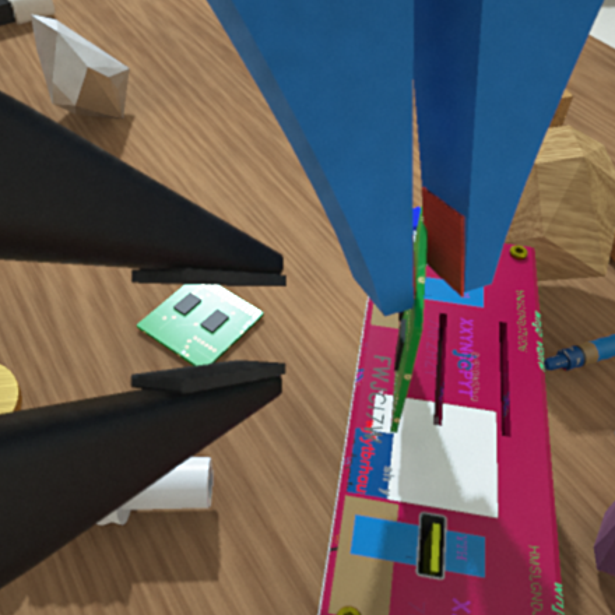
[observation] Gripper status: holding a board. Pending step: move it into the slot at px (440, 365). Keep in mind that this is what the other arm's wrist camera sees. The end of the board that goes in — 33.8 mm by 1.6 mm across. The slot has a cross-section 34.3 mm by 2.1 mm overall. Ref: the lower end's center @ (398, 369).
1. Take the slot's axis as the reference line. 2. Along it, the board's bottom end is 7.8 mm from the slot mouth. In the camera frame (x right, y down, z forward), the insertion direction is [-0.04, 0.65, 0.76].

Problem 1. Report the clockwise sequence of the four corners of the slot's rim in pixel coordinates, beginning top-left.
(439, 312), (447, 313), (442, 426), (433, 424)

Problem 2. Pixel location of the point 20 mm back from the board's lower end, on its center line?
(411, 311)

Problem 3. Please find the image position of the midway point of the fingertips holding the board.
(420, 285)

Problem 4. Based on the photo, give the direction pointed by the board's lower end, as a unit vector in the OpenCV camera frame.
[-0.04, 0.67, 0.74]

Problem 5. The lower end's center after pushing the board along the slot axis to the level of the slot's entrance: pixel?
(394, 388)

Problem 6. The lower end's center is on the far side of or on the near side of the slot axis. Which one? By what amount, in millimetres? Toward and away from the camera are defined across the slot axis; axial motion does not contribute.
Near side, 10.4 mm

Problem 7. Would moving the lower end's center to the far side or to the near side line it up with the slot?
Far side

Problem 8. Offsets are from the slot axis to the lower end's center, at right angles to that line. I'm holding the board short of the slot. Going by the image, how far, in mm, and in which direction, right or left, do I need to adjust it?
9.3 mm, right

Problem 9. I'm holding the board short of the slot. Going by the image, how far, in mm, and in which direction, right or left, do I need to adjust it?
9.3 mm, right

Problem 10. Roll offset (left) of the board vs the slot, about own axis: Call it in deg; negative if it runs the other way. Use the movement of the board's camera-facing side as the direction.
-1

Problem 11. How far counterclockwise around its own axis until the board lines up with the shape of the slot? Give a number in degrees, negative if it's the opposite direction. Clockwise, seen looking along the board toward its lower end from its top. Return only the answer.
-1

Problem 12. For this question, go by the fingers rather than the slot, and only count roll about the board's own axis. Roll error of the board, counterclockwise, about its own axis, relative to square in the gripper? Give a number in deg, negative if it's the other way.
-29
